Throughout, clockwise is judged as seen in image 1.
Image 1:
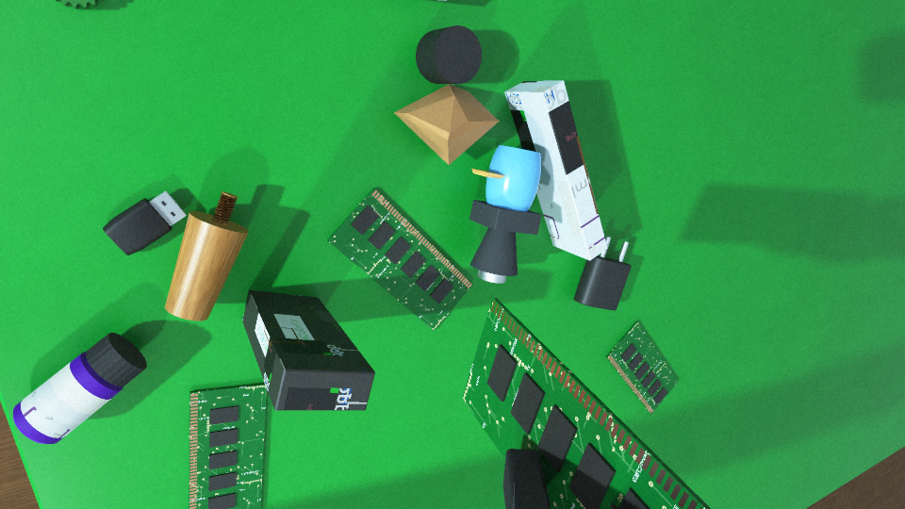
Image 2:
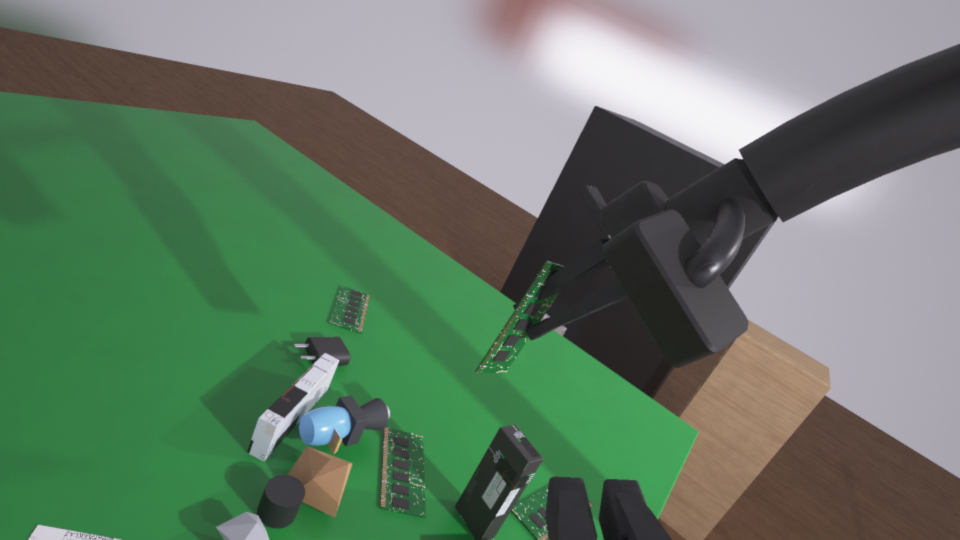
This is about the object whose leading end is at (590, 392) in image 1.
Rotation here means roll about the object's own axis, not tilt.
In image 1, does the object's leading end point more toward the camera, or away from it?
toward
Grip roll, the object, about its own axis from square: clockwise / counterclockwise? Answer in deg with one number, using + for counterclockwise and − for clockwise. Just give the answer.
27
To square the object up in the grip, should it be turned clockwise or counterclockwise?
clockwise
